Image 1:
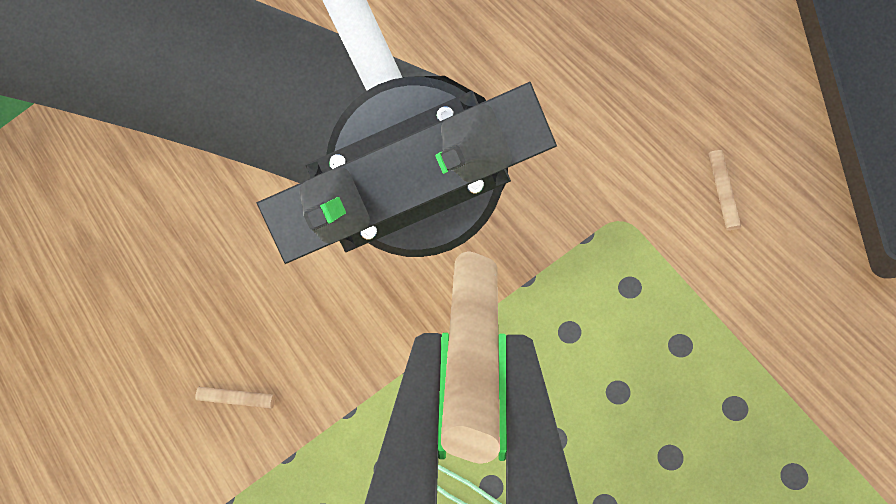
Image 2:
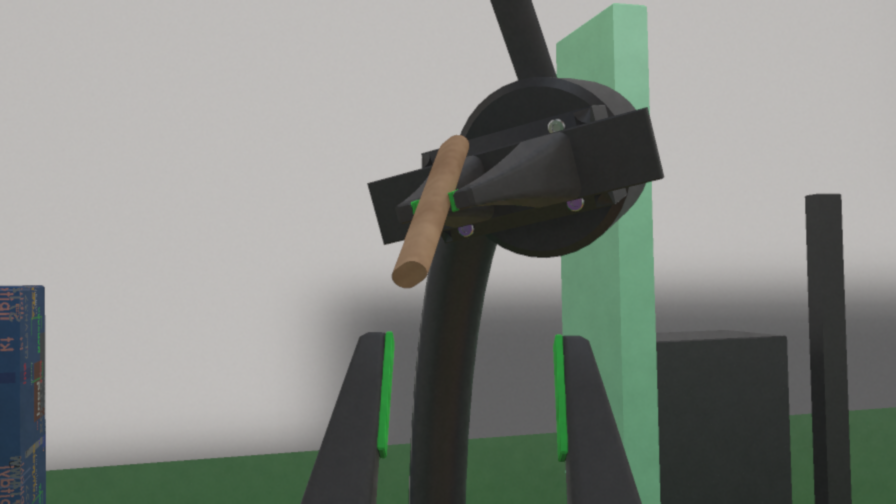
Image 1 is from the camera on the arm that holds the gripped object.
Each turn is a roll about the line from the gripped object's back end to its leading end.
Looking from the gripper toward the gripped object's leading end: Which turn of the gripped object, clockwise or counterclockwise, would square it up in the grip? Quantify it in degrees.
counterclockwise, 22.8°
